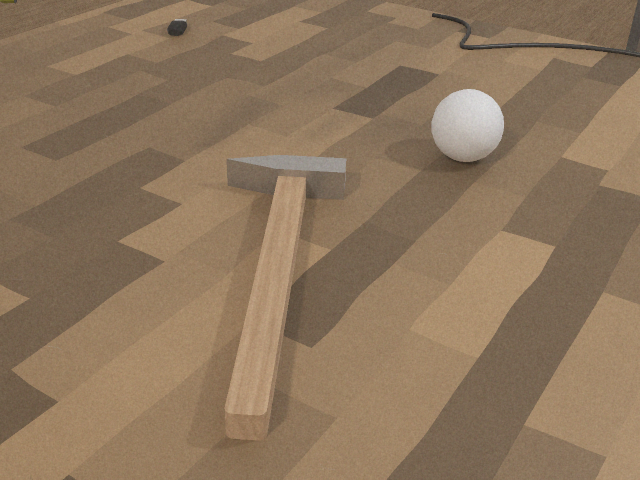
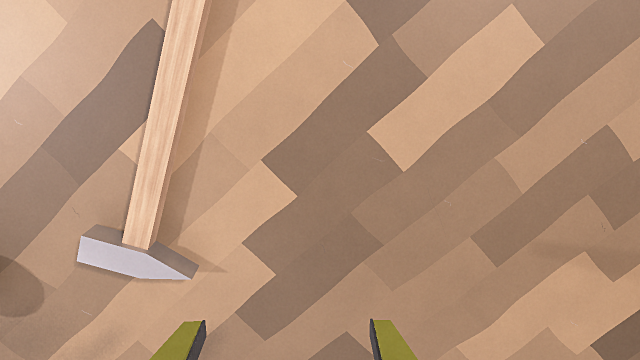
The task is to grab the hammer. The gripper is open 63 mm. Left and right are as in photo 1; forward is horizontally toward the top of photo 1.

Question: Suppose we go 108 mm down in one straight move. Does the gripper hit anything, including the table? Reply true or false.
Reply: false
